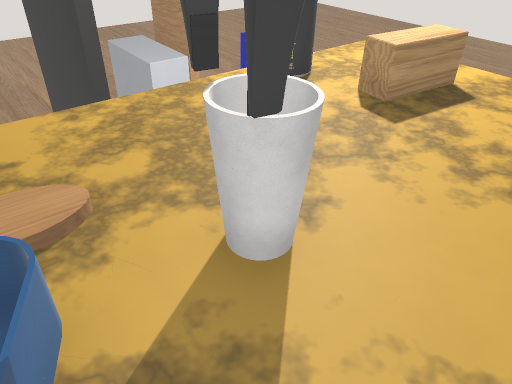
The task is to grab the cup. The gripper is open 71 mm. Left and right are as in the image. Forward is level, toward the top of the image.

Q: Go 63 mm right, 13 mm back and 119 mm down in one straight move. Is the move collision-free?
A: No.
